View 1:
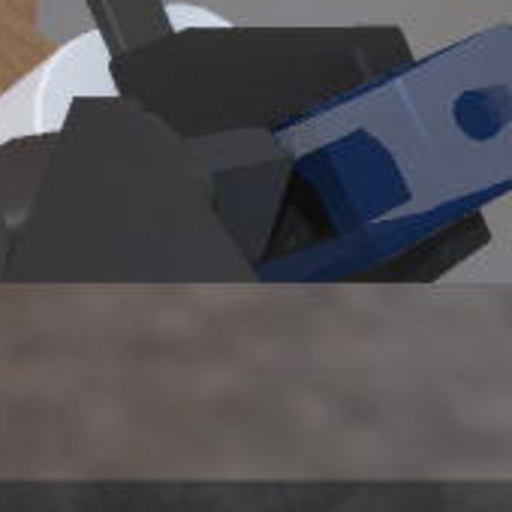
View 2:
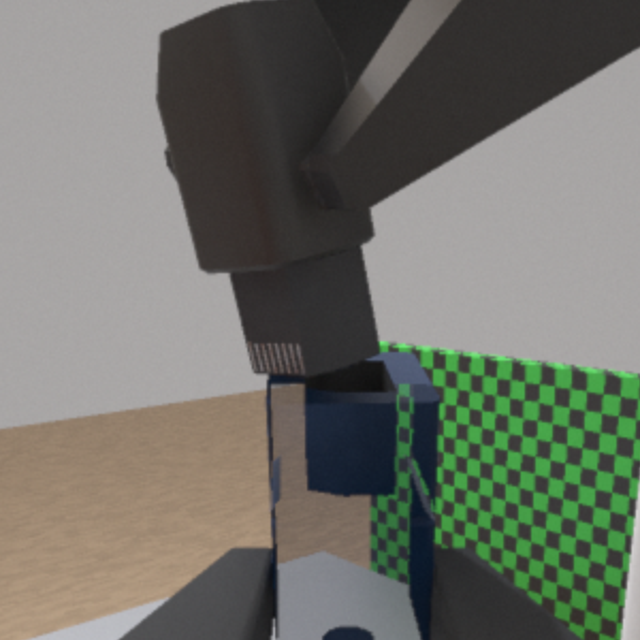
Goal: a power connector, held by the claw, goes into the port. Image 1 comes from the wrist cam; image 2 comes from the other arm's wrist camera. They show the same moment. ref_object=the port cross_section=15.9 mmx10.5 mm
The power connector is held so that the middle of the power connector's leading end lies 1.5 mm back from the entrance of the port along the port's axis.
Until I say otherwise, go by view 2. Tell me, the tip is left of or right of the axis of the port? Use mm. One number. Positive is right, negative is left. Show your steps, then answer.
Tip at [310, 364], port at [347, 375]
Gap along the axis ≈ 1.5 mm
Pushed straight in, it lands at [310, 376]
Its miss has a component of 36.5 px left
Scale that way ≈ 8.15 px/mm
Offset = 36.5 / 8.15 = 4.5 mm
So: -4.5

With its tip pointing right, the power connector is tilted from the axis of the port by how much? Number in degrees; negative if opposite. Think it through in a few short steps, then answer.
Tip at [310, 364]
30 mm back along its center line: [252, 95]
If it were straight, that would be at [304, 89]
The difference has a component of 52.9 px left
At about 9.23 px/mm, that's 52.9 / 9.23 = 5.7 mm
Its back end leans asin(5.7 / 30) = 11° that way, so its tip points right
So: 11

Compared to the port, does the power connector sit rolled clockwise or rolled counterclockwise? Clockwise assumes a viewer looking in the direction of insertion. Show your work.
Across its tip, its midline runs from [280, 376] to [338, 352]
Matched to the port, that would run from [271, 372] to [349, 355]
So it's rolled about 40° counterclockwise
So: Counterclockwise

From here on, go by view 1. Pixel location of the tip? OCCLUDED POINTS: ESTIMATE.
[256, 184]

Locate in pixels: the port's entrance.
[280, 213]

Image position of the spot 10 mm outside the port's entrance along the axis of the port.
[219, 243]

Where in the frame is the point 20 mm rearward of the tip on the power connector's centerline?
[118, 214]

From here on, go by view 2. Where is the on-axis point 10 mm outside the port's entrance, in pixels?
[346, 292]

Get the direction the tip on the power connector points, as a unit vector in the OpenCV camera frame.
[0.19, 0.90, 0.40]

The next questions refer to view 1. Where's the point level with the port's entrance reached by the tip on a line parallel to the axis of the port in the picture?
[265, 180]

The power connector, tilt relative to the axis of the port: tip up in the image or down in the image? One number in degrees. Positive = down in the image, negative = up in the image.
11

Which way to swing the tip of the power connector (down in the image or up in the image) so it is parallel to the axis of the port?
Up

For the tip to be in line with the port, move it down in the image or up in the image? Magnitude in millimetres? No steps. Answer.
4.5 mm down
